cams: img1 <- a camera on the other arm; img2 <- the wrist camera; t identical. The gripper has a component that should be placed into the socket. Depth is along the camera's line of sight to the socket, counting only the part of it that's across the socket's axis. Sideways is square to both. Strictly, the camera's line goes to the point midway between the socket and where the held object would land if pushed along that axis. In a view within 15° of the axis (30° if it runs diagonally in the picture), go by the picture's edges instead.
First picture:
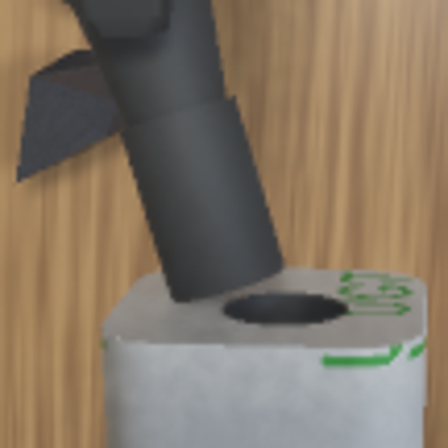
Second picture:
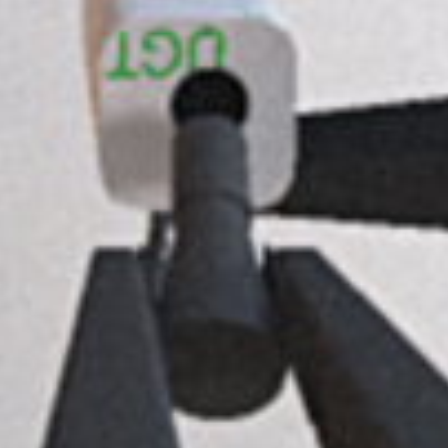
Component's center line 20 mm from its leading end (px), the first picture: (165, 74)
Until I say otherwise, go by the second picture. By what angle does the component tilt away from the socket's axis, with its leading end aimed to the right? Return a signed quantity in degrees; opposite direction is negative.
10
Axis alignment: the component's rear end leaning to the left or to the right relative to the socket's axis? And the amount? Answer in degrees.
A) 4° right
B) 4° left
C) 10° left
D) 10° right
C
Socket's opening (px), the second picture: (209, 105)
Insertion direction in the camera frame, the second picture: [0.02, -0.26, 0.97]
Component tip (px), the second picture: (208, 145)
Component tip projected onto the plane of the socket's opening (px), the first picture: (229, 306)
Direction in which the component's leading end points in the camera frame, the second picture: [0.11, -0.52, 0.85]
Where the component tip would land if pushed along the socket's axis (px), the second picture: (207, 140)
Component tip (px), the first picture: (229, 285)
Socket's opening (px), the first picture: (285, 308)
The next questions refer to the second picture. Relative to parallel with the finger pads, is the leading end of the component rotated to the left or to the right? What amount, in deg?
Right, 5°
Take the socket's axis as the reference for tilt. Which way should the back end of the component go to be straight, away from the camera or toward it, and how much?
Toward the camera, 14 degrees.
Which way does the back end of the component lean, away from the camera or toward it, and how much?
Away from the camera, 14 degrees.
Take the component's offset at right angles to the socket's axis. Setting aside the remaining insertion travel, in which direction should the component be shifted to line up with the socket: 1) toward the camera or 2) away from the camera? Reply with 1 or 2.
1
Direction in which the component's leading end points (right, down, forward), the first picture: [0.28, 0.92, 0.28]
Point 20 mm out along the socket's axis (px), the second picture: (229, 158)
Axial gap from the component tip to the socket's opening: 2.0 mm
